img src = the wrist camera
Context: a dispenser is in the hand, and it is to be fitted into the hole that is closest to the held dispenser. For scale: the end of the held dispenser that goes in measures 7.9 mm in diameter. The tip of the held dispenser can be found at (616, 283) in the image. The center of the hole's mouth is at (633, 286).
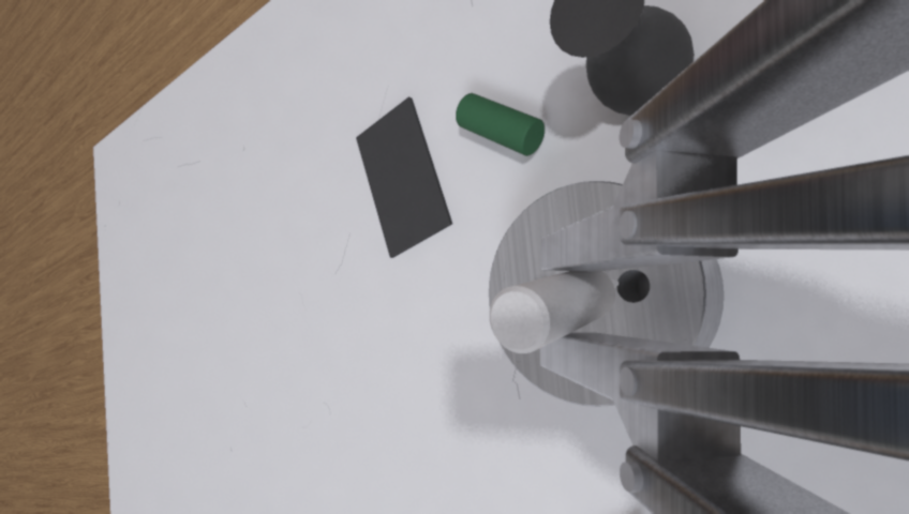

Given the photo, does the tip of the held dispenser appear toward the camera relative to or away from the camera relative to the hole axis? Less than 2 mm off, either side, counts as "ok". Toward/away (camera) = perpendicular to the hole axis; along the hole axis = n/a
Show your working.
Tip at (616, 283), hole at (633, 286)
Gap along the axis ≈ 12.9 mm
Pushed straight in, it lands at (629, 284)
Its miss has a component of 3.7 px away from the camera
Scale that way ≈ 3.21 px/mm
Offset = 3.7 / 3.21 = 1.2 mm
Answer: ok

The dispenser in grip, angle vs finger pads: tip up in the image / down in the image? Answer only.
Up

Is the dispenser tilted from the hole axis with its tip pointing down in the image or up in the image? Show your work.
Tip at (616, 283)
50 mm back along its center line: (541, 311)
If it were straight, that would be at (540, 275)
The difference has a component of 35.9 px down in the image
At about 4.57 px/mm, that's 35.9 / 4.57 = 7.9 mm
Its tail end leans asin(7.9 / 50) = 9° that way, so its tip points up in the image
Answer: Up

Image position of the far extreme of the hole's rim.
(616, 284)

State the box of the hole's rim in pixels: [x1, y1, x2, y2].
[616, 269, 650, 302]

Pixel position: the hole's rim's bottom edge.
(631, 302)

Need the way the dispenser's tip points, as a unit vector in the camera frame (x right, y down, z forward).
[0.57, -0.11, 0.81]

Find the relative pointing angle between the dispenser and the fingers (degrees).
49 degrees

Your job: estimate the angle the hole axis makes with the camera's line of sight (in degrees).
17 degrees

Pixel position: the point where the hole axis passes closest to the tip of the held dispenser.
(619, 284)

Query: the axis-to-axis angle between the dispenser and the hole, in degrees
9 degrees
